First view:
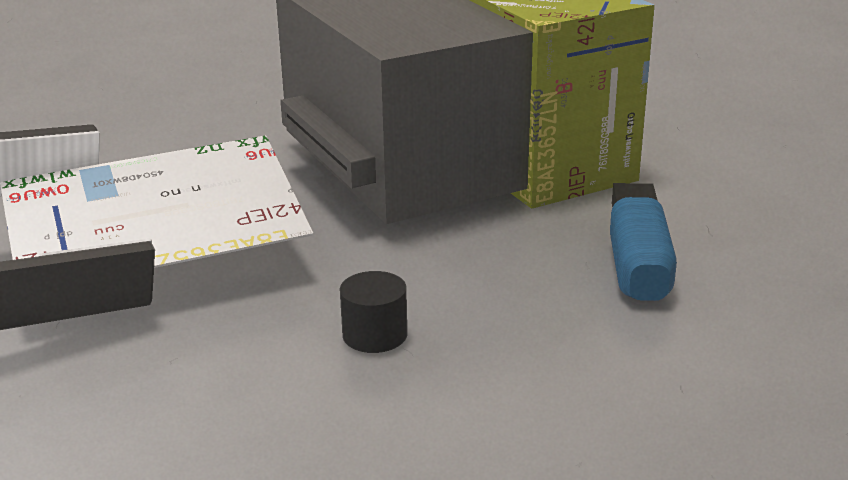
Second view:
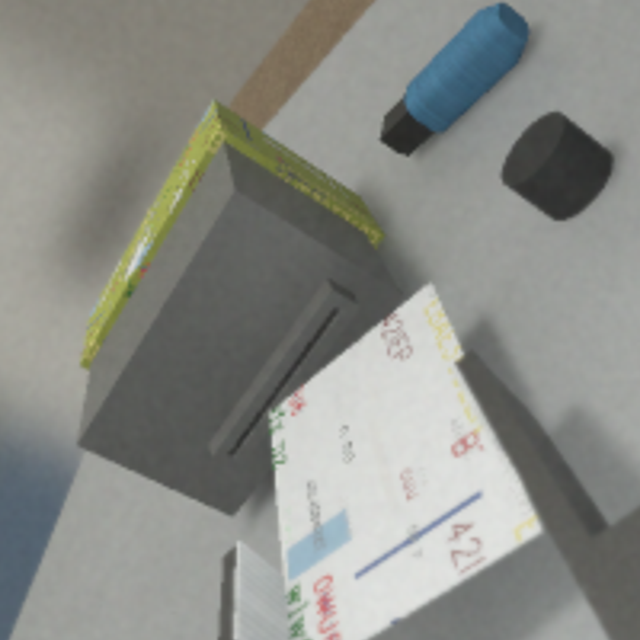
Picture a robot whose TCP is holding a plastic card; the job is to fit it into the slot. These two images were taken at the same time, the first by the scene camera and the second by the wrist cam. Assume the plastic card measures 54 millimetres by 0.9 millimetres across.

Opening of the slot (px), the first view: (314, 141)
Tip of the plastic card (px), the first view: (288, 182)
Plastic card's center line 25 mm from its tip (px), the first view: (212, 197)
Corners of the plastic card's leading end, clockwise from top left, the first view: (267, 137), (312, 230), (312, 232), (267, 139)
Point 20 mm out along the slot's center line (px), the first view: (259, 153)
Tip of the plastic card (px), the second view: (346, 351)
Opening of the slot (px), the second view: (281, 386)
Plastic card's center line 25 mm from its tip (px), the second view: (360, 408)
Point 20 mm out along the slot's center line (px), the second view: (290, 422)
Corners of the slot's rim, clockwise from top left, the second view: (333, 311), (338, 314), (234, 455), (230, 453)
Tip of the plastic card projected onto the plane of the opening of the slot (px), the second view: (334, 321)
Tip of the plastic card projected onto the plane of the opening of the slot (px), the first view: (342, 170)

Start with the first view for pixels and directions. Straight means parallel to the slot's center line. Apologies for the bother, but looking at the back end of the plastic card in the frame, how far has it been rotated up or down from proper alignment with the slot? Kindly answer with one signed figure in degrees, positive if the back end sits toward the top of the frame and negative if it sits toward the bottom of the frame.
+2°

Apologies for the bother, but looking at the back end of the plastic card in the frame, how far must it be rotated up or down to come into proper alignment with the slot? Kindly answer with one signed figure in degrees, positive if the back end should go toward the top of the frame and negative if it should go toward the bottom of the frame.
-2°

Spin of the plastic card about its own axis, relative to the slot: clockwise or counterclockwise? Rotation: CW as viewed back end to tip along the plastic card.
Clockwise

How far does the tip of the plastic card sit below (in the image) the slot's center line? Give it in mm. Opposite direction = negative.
11.5

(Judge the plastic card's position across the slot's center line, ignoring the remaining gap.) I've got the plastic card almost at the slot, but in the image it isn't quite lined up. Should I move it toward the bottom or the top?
top

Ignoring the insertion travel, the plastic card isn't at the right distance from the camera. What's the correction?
Move it farther from the camera.

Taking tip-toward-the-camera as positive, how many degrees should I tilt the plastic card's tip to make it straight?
-6 degrees

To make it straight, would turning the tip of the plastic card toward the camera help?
No

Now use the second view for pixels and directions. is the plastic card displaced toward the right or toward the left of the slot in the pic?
toward the right

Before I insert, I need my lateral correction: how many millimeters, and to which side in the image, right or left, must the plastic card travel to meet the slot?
19.4 mm, left
